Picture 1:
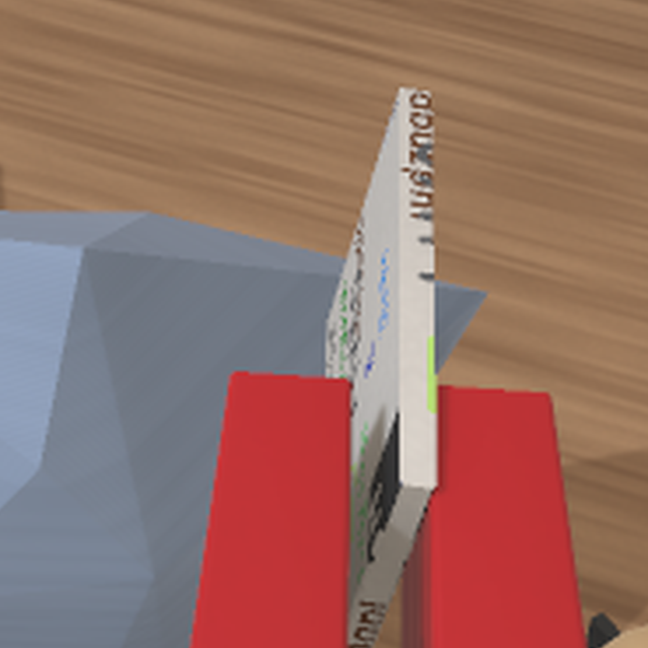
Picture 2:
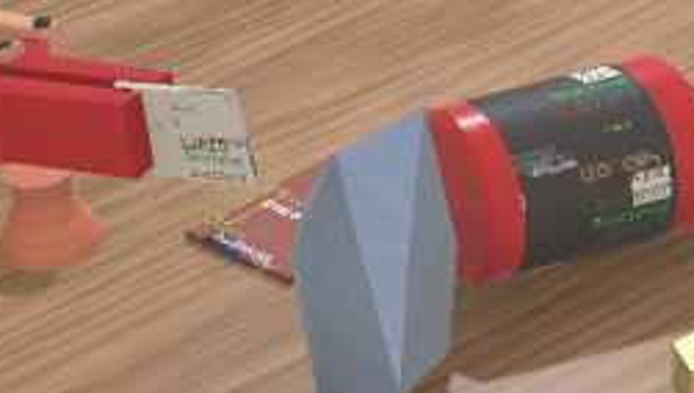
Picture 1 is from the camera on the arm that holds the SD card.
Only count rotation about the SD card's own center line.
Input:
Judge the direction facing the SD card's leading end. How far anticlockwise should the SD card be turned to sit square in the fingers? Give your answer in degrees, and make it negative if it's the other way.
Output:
-8

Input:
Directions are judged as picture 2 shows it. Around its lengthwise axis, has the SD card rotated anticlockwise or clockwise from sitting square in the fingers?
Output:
Anticlockwise

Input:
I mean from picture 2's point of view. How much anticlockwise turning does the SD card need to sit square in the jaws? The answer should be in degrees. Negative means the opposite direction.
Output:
-8

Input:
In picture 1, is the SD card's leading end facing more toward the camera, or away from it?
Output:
Away
